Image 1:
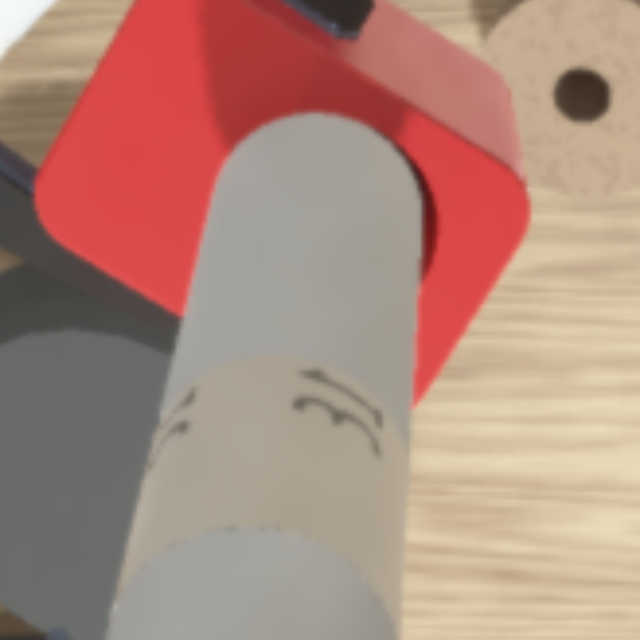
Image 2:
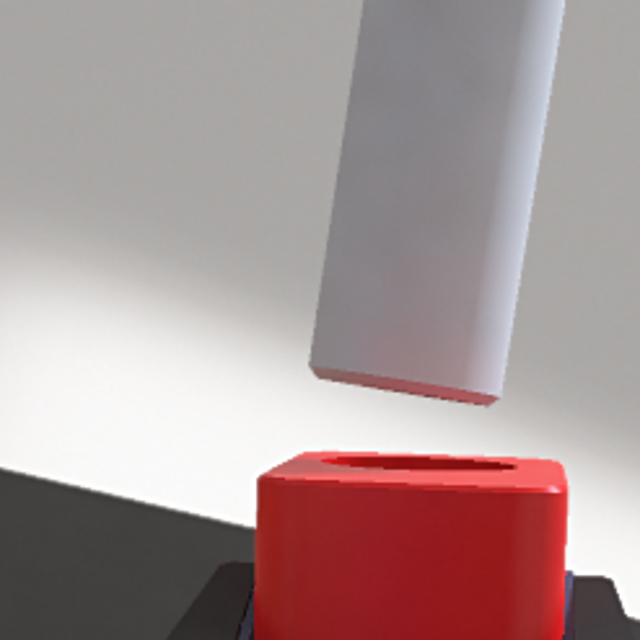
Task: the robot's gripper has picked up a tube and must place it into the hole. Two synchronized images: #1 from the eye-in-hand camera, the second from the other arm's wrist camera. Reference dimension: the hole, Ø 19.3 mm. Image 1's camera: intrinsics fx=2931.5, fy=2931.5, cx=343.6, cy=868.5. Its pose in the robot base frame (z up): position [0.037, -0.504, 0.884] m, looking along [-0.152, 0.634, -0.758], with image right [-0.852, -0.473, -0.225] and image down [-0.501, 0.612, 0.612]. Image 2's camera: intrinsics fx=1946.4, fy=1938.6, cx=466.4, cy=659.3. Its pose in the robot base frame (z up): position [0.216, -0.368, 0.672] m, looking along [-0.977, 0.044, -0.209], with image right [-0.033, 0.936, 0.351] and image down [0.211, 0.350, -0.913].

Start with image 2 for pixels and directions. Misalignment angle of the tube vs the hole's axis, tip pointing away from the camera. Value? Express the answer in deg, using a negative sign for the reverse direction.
-3
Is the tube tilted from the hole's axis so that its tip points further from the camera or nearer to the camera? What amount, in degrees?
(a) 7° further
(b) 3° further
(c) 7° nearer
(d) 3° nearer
d
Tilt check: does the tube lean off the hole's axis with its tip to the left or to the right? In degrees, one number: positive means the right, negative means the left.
-7
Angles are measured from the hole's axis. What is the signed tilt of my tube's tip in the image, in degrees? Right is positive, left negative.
-7°
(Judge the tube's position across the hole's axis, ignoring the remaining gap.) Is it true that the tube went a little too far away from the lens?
No
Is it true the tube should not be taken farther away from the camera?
No
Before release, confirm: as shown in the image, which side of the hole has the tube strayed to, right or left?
Left
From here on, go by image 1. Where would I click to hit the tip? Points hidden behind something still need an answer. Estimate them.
(316, 214)
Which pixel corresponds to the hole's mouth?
(332, 228)
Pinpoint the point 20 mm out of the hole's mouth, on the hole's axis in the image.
(325, 277)
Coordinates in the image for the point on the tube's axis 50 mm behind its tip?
(283, 442)
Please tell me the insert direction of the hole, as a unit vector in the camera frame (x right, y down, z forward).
[0.02, -0.41, 0.91]
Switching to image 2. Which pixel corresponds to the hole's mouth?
(419, 463)
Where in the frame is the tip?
(403, 392)
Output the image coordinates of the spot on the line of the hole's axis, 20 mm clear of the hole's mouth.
(426, 255)
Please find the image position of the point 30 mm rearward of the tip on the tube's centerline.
(452, 75)
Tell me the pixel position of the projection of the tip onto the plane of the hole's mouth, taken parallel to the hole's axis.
(400, 464)
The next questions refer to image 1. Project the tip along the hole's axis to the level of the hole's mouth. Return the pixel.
(319, 198)
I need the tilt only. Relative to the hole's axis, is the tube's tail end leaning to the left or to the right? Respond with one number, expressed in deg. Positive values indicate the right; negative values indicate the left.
-1
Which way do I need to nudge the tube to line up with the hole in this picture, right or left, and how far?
Right, 1.2 mm
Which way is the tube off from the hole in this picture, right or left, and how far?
Left, 1.2 mm
